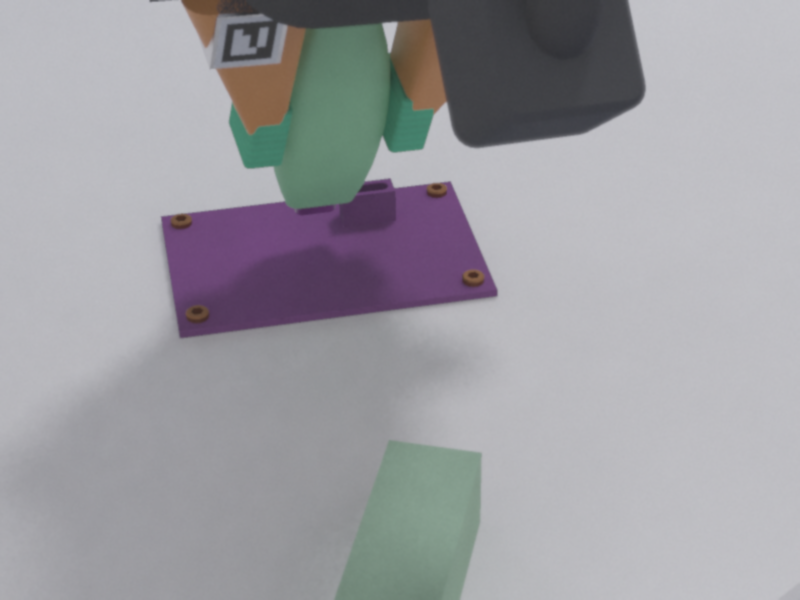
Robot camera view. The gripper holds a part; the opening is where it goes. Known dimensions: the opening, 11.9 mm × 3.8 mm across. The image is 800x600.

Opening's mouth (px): (366, 187)
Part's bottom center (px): (314, 209)
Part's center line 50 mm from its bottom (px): (336, 60)
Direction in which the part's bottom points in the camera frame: [-0.14, 0.72, 0.68]
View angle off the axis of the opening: 58°

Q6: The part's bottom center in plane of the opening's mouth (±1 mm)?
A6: Yes
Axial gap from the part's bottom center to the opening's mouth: 0.9 mm
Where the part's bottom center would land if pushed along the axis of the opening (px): (314, 212)

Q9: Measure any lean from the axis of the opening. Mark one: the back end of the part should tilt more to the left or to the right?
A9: left

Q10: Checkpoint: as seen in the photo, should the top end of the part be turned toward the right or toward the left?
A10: left

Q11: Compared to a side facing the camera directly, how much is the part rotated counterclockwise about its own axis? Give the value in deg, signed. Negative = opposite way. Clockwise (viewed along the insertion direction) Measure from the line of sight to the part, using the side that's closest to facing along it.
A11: 23

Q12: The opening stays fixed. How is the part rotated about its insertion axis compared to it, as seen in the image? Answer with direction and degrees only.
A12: counterclockwise 9 degrees

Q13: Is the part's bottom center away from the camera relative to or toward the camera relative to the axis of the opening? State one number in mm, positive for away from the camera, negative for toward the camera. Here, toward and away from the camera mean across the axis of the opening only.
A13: -11.7

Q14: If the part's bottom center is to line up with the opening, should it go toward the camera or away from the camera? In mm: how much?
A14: Away, 11.7 mm

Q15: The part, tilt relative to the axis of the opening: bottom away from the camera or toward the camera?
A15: Away
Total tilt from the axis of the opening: 12°
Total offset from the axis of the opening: 18.8 mm
